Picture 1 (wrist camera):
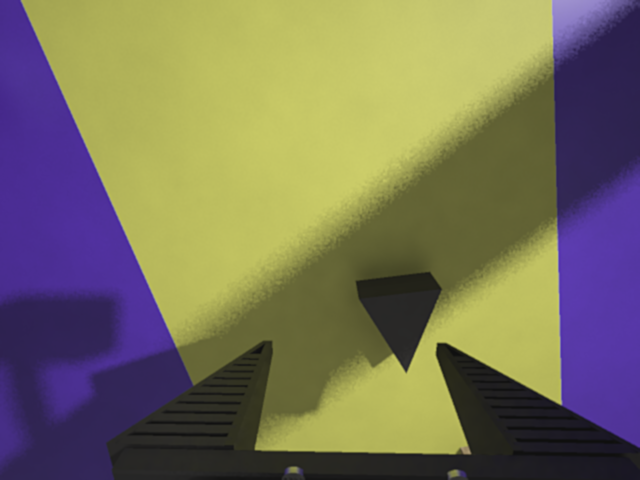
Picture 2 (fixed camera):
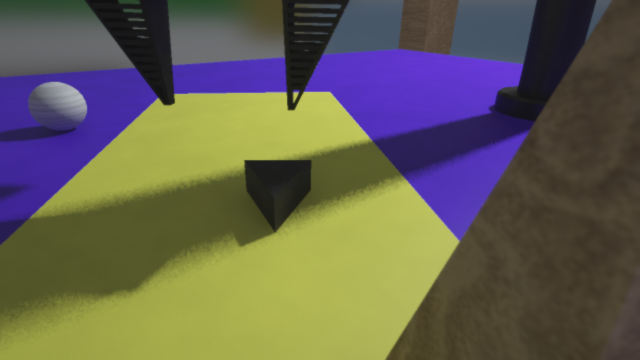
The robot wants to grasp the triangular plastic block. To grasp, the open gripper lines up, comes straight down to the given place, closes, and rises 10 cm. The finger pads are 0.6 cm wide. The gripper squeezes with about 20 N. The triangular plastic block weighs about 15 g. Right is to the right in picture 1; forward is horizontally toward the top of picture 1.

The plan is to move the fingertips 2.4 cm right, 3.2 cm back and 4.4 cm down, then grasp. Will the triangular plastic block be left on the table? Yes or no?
No

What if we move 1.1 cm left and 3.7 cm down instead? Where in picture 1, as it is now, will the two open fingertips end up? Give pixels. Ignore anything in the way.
(261, 299) and (389, 300)

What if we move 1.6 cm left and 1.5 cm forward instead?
(228, 312) and (396, 314)
